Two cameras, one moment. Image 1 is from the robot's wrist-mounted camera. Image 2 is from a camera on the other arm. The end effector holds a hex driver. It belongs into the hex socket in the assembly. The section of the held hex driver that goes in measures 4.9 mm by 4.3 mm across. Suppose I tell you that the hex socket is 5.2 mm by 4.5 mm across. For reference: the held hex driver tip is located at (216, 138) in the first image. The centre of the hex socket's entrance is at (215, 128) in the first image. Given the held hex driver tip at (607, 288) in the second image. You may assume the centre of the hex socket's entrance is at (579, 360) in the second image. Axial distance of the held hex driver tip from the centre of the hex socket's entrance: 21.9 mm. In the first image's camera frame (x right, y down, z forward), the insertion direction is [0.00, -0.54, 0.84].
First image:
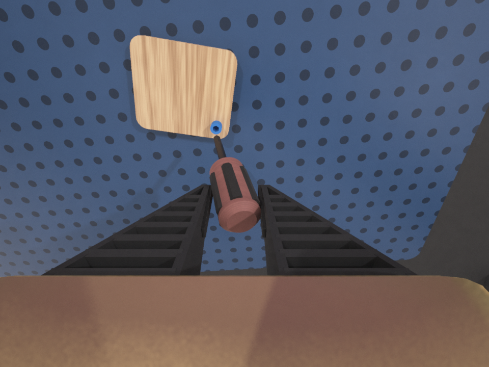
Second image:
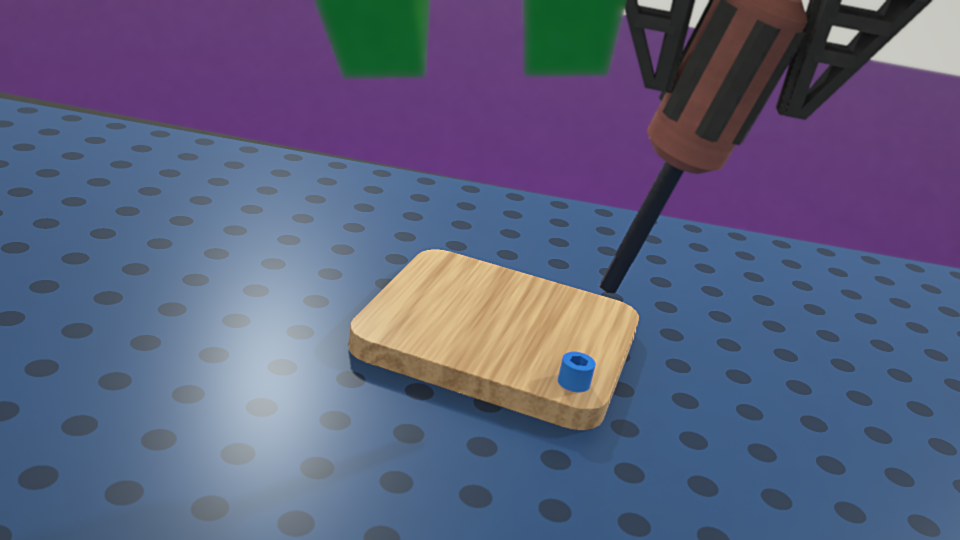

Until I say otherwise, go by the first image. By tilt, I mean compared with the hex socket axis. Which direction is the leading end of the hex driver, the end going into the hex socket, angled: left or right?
left
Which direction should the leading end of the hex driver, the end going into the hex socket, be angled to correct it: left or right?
right
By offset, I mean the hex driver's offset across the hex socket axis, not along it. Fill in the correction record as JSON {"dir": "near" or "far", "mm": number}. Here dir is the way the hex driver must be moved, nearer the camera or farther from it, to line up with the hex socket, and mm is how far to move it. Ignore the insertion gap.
{"dir": "far", "mm": 1.8}
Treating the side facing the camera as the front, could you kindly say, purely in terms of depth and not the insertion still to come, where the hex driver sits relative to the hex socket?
In front of it
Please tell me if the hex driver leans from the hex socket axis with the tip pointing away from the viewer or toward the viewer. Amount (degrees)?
1 deg toward
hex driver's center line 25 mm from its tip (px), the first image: (222, 156)
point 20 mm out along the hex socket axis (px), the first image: (213, 138)
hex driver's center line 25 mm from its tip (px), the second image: (651, 208)
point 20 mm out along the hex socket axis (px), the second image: (595, 294)
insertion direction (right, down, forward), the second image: [-0.15, 0.88, 0.45]
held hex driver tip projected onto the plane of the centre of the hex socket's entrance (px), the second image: (589, 360)
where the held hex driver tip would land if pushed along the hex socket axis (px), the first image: (219, 127)
